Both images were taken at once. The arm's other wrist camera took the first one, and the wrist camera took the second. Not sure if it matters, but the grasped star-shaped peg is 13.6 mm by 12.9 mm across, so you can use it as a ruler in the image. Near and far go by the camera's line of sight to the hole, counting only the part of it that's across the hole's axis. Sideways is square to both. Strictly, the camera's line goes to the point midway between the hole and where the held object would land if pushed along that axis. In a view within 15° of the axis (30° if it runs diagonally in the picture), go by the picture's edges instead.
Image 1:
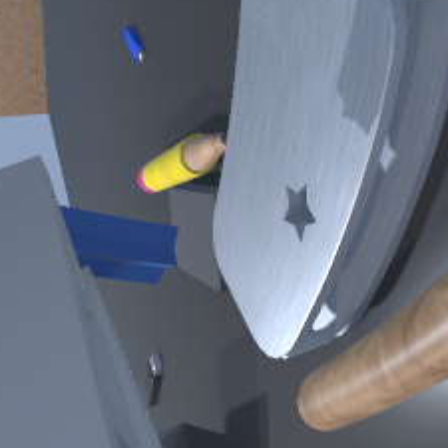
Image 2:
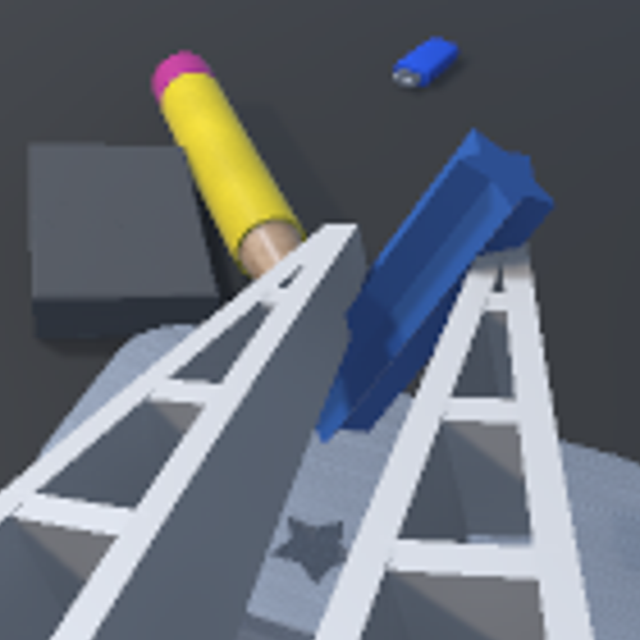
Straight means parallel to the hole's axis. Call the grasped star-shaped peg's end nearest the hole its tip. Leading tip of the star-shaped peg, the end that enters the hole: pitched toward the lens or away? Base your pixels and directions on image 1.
Away

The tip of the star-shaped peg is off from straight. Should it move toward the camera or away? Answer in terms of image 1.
toward

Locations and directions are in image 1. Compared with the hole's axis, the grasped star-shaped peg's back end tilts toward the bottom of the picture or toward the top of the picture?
up

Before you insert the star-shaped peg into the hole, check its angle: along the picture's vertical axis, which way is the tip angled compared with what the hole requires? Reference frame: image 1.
Down

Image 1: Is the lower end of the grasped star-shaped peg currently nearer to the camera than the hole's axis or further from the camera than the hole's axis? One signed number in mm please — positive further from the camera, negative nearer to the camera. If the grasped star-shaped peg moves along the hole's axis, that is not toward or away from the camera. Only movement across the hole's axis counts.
-1.7
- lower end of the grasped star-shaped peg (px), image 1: (164, 252)
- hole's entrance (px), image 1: (298, 211)
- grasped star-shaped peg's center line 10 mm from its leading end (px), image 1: (122, 246)
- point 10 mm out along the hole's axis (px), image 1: (262, 220)
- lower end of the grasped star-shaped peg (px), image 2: (324, 406)
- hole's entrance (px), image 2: (315, 547)
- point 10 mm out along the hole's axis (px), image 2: (320, 508)
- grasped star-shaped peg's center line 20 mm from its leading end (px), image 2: (391, 319)
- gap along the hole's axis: 35.0 mm
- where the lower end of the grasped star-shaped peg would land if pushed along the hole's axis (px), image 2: (306, 559)
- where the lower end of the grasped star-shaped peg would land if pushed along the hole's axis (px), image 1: (303, 220)

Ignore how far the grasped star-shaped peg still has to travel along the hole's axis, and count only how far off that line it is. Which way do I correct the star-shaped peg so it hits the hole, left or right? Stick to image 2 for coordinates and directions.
right
